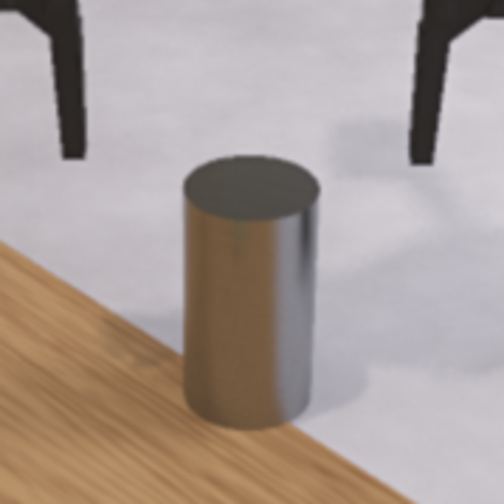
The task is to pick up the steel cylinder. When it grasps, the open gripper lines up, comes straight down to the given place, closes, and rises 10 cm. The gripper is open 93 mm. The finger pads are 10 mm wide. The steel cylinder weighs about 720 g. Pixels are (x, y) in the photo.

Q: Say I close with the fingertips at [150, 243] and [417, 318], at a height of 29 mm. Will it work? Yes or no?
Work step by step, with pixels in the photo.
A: Way in: clear.
The fingers overlap it by 44 mm from their tips.
They meet a corner or a slope.
That's too steep for friction to hold.
Answer: No
